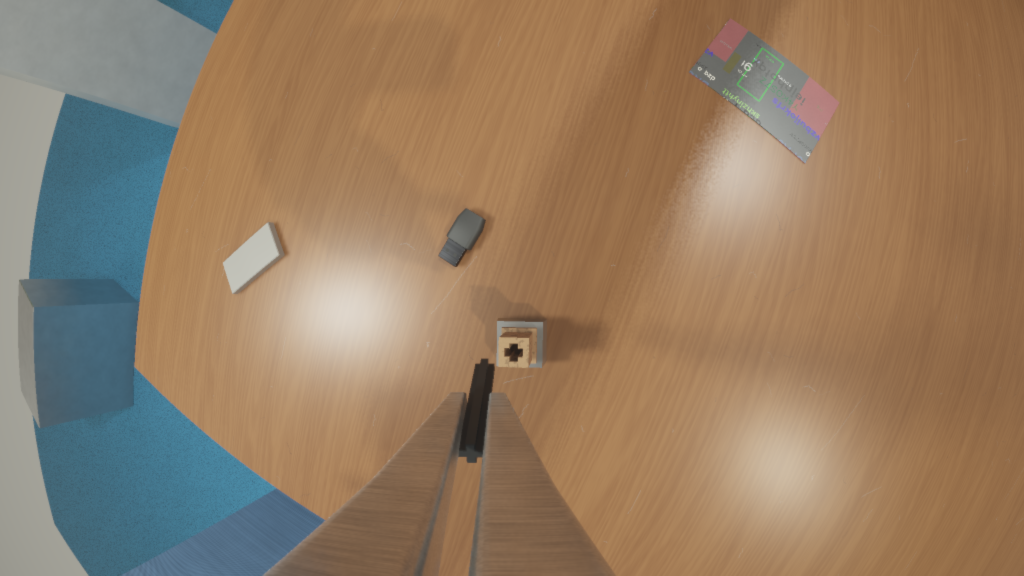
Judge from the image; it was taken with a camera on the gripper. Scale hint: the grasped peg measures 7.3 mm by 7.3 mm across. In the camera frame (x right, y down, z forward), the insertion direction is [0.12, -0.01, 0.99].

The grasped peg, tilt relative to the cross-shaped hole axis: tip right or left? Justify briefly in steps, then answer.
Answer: Tip at (485, 366)
30 mm back along its center line: (477, 413)
If it were straight, that would be at (467, 384)
The difference has a component of 8.3 px right
At about 3.1 px/mm, that's 8.3 / 3.1 = 2.7 mm
Its tail end leans asin(2.7 / 30) = 5° that way, so its tip points left
So: left

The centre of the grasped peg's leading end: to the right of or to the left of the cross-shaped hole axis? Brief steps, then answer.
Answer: Tip at (485, 366), cross-shaped hole at (513, 352)
Gap along the axis ≈ 33.0 mm
Pushed straight in, it lands at (498, 352)
Its miss has a component of 15.0 px left
Scale that way ≈ 2.18 px/mm
Offset = 15.0 / 2.18 = 6.9 mm
So: left

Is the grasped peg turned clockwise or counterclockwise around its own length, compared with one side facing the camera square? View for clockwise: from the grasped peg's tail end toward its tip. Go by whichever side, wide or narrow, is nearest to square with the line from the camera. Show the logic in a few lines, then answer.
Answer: Across its tip, its midline runs from (475, 366) to (494, 366)
Square to the camera, that would run from (475, 364) to (494, 367)
So it's rolled about 10° counterclockwise
So: counterclockwise

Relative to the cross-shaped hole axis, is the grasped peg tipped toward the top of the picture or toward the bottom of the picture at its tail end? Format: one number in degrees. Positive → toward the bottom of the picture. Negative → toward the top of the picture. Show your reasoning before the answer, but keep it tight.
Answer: Tip at (485, 366)
30 mm back along its center line: (477, 413)
If it were straight, that would be at (467, 384)
The difference has a component of 29.8 px toward the bottom of the picture
At about 3.03 px/mm, that's 29.8 / 3.03 = 9.8 mm
Its tail end leans asin(9.8 / 30) = 19° that way, so its tip points toward the top of the picture
So: 19
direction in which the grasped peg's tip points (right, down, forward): [0.03, -0.34, 0.94]
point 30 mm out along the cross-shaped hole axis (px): (504, 365)
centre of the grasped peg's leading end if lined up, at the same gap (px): (503, 366)
